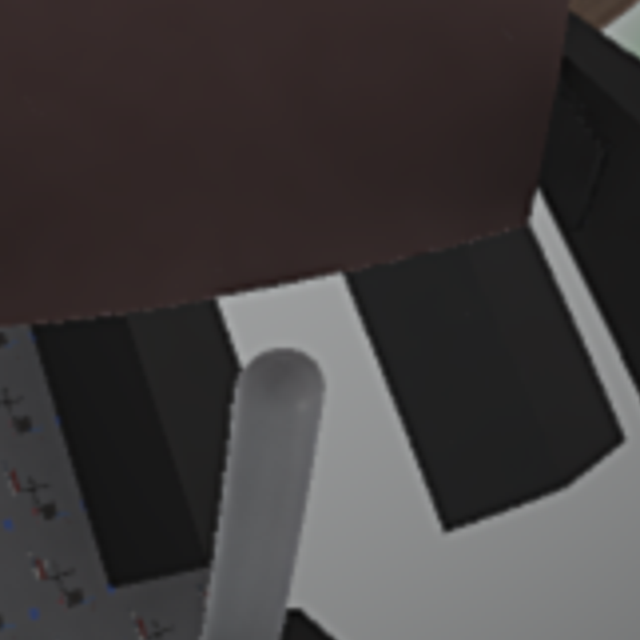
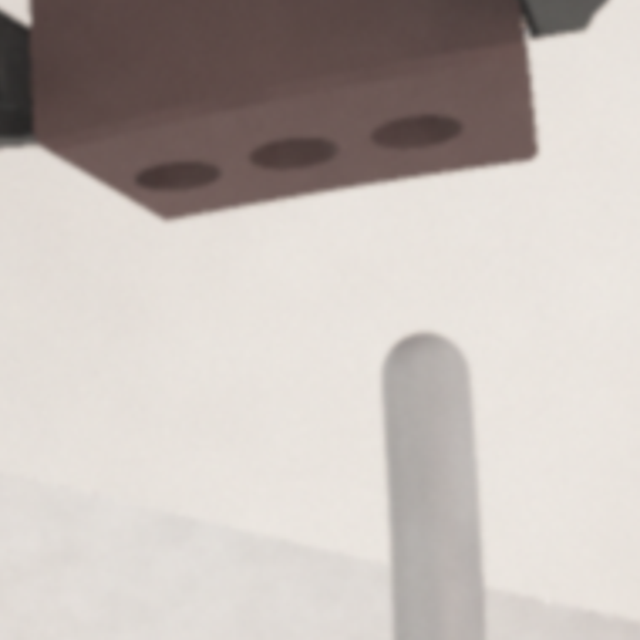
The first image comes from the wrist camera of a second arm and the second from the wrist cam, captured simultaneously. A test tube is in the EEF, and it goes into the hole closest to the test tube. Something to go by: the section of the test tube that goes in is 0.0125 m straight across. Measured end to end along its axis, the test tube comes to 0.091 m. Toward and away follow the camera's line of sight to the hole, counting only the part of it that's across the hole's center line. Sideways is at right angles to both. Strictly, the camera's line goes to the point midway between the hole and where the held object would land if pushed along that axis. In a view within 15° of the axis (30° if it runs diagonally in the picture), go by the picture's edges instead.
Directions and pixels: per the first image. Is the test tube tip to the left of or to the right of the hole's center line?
left
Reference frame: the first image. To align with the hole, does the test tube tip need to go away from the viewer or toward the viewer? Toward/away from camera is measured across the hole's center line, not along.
away
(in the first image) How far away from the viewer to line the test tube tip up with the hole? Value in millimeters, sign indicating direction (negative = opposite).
3
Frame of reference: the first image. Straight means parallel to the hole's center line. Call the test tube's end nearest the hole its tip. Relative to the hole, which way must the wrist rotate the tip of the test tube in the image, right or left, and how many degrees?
Right, 2 degrees
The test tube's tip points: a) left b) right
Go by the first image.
a
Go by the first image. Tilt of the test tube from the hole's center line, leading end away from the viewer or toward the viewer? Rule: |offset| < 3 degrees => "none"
away
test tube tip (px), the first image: (284,356)
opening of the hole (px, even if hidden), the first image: (324,172)
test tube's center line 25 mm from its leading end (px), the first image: (266,486)
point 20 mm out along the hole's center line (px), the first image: (307,293)
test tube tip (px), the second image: (422,333)
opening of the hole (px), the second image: (416,132)
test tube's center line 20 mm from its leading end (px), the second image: (432,480)
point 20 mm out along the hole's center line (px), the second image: (436,267)
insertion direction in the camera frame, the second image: [-0.08, -1.00, 0.06]
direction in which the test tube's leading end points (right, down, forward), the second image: [-0.02, -0.99, 0.15]
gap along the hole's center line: 29 mm
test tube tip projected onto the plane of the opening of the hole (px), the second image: (395,131)
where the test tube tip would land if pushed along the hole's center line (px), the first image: (308,183)
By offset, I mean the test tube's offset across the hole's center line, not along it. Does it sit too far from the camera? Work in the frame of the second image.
No.
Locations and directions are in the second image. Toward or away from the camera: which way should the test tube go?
Away from the camera
